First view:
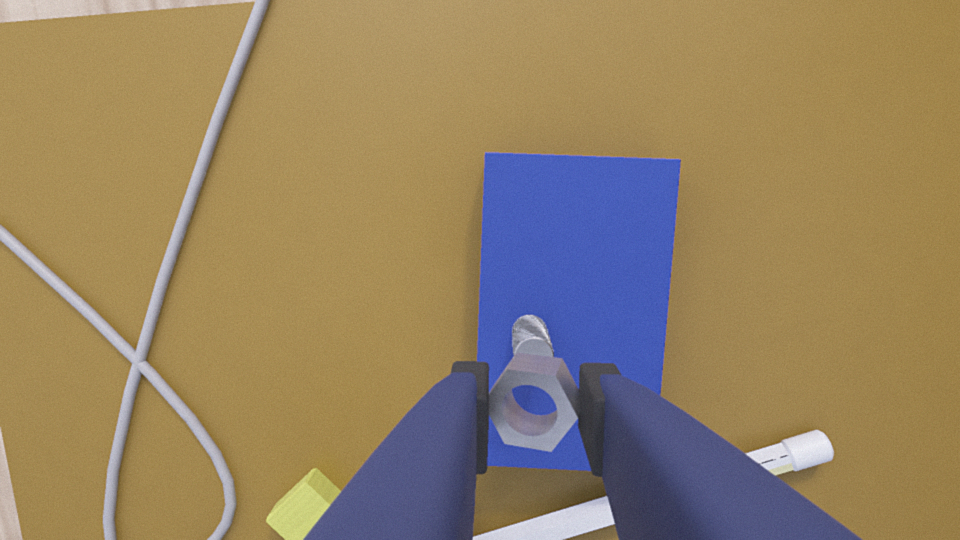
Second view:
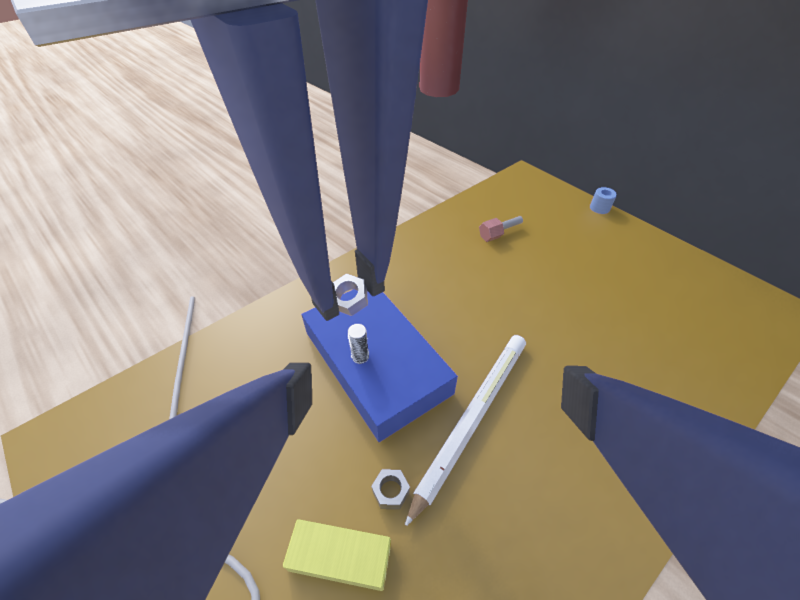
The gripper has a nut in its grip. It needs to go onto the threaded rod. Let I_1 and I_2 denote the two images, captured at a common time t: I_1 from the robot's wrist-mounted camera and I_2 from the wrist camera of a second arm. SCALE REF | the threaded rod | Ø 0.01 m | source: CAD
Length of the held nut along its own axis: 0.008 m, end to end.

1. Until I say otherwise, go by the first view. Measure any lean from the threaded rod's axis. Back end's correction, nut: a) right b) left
a

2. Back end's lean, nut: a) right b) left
b

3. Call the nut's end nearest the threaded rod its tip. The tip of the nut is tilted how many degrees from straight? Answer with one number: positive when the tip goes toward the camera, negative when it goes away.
+4°

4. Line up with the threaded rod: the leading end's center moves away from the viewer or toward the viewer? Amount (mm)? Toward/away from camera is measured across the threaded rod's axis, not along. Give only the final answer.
0.4 mm away
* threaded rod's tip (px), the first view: x=534, y=356
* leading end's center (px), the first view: x=537, y=391
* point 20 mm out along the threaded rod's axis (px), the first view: x=539, y=384
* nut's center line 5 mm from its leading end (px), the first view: x=533, y=402
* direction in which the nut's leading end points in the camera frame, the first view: [0.28, -0.27, 0.92]
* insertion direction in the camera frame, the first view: [0.03, -0.16, 0.99]
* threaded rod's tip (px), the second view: x=357, y=330
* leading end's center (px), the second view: x=351, y=299
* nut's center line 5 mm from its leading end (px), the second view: x=348, y=294
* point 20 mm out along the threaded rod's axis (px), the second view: x=353, y=305
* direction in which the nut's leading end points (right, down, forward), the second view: [0.14, 0.46, 0.88]
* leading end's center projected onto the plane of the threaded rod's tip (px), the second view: x=355, y=330
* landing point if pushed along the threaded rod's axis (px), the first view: x=531, y=355
